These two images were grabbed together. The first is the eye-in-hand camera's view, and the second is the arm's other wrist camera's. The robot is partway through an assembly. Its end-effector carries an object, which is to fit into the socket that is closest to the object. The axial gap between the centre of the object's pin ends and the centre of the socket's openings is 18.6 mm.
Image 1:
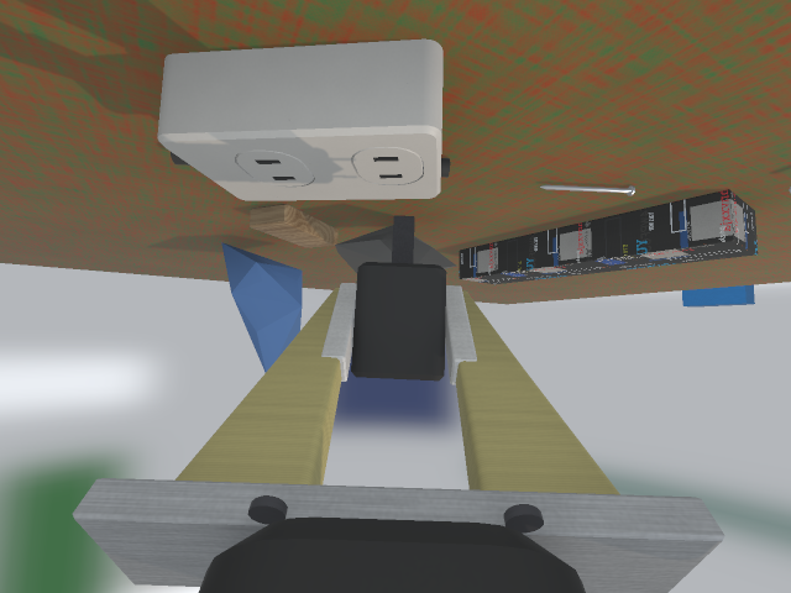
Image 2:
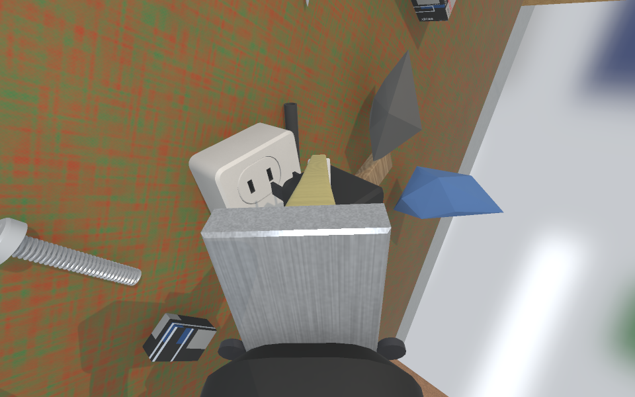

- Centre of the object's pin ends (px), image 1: (404, 224)
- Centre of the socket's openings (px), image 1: (388, 168)
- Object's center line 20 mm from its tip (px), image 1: (401, 285)
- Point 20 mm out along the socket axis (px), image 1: (386, 228)
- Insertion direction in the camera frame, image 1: [0.03, -0.99, 0.10]
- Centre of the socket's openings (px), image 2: (260, 180)
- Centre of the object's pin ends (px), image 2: (283, 182)
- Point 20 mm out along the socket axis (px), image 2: (287, 192)
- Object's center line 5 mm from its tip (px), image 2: (289, 186)
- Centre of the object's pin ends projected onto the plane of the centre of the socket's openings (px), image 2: (258, 171)
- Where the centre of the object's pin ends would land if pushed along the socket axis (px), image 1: (405, 168)
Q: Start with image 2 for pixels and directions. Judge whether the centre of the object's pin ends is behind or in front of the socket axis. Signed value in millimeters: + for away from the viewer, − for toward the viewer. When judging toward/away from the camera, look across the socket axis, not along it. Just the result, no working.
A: -4.0
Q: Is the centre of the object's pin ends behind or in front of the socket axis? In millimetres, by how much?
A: 4.0 mm in front
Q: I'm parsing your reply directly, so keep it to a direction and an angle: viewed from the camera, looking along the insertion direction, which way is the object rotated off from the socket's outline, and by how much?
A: clockwise 6°
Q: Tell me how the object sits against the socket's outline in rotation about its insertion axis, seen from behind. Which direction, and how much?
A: Clockwise, 6 degrees
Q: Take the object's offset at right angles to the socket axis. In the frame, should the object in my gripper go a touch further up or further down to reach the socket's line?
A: down
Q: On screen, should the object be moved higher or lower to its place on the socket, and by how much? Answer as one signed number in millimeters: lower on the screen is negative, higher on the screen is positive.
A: -3.7 mm
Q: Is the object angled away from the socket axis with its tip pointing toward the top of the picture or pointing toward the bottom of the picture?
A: Up
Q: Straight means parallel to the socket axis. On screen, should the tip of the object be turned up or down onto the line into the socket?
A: down
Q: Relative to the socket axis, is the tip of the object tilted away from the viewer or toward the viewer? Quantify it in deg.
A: 3 degrees away
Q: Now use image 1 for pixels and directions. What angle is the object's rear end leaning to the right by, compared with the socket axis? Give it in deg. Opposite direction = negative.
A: -1
